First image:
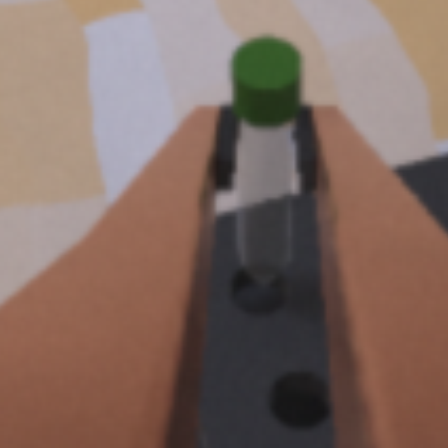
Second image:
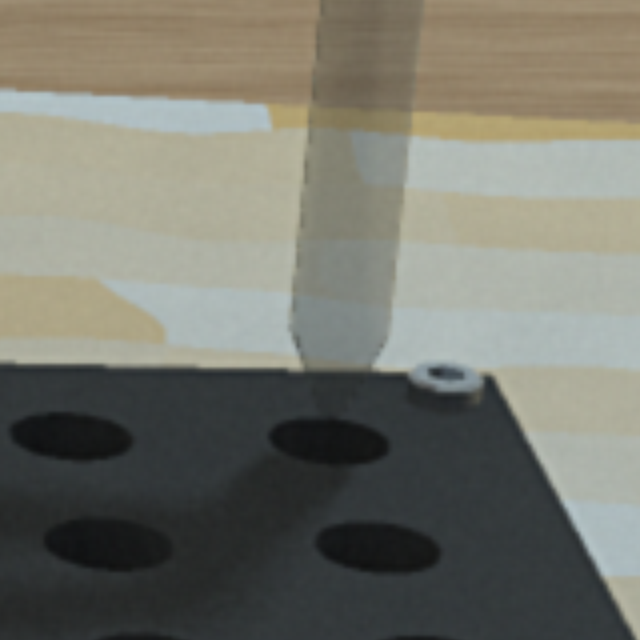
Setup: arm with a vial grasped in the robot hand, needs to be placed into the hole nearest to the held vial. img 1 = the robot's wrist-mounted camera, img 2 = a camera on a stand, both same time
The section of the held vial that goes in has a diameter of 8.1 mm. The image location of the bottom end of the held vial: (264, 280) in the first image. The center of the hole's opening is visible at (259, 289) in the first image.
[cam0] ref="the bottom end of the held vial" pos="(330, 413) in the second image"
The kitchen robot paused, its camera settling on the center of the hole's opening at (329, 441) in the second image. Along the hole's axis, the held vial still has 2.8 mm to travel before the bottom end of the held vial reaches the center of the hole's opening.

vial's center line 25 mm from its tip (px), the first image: (265, 189)
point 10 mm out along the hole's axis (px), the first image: (259, 255)
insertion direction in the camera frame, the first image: [0.00, 0.67, 0.74]
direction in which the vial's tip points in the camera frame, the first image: [-0.01, 0.68, 0.74]
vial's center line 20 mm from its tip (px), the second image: (354, 180)
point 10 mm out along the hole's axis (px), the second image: (340, 326)
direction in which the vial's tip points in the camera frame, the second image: [-0.12, 0.88, 0.46]
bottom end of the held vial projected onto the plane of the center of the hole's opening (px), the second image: (327, 445)
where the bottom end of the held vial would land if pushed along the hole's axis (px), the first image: (264, 289)

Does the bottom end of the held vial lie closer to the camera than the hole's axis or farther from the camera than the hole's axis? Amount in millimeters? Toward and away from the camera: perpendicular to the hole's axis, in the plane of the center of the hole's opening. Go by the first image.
0 mm

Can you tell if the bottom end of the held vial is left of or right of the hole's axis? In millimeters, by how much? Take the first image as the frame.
1 mm right

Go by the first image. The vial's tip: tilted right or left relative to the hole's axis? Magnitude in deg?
0°

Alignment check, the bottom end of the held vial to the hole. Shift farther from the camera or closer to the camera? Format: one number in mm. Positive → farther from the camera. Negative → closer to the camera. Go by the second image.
1
